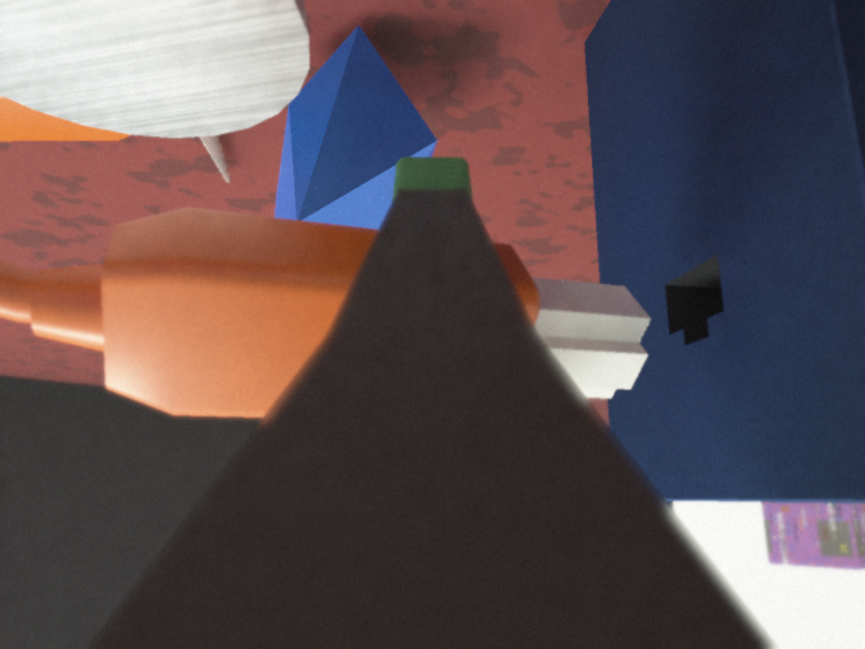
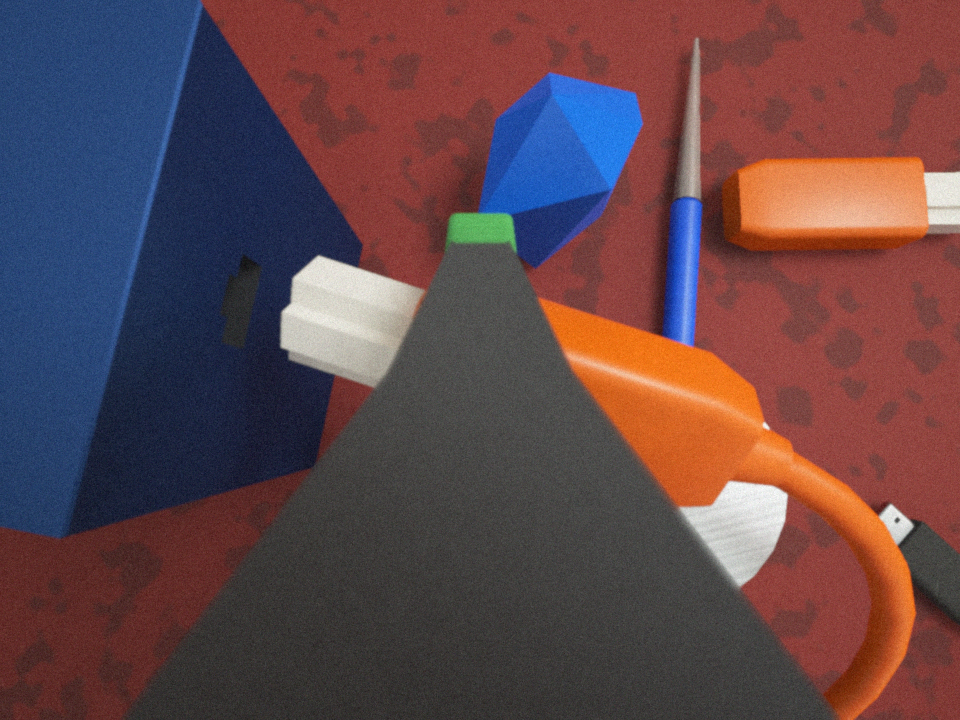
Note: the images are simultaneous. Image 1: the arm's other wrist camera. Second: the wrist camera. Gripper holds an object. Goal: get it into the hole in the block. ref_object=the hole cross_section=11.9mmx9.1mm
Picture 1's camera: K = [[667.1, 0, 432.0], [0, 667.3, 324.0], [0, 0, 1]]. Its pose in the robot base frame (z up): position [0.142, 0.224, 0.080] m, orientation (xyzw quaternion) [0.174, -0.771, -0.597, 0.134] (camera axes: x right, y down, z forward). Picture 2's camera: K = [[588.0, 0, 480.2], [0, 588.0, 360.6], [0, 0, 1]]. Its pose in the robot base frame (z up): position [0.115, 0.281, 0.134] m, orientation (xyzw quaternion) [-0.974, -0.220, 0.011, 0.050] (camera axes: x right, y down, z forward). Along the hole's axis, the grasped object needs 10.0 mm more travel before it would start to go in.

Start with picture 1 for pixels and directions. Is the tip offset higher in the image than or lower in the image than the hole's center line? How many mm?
Lower, 6.0 mm

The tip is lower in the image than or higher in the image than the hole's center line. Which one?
Lower

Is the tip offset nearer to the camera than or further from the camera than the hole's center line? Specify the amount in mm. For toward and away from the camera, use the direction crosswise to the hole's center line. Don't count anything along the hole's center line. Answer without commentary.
Nearer, 1.7 mm

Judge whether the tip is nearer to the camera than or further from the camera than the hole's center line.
Nearer

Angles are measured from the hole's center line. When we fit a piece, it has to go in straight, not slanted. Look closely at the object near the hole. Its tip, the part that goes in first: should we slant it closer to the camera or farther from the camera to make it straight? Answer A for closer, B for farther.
A

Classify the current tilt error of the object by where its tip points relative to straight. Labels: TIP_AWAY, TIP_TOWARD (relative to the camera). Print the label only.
TIP_AWAY
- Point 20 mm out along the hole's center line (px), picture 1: (537, 287)
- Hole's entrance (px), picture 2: (242, 302)
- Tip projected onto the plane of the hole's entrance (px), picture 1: (696, 346)
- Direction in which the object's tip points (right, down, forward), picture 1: [0.95, 0.07, 0.30]
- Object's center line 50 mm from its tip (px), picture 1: (166, 311)
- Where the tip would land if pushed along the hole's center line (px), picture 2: (222, 292)
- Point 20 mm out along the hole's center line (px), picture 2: (388, 330)
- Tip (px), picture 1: (619, 342)
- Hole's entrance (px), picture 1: (692, 296)

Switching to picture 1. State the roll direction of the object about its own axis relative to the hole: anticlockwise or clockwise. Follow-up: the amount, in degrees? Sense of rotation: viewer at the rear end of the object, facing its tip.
Anticlockwise, 40.7°

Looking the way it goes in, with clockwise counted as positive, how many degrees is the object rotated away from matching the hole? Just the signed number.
-40.7
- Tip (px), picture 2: (301, 307)
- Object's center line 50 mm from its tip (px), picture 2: (691, 434)
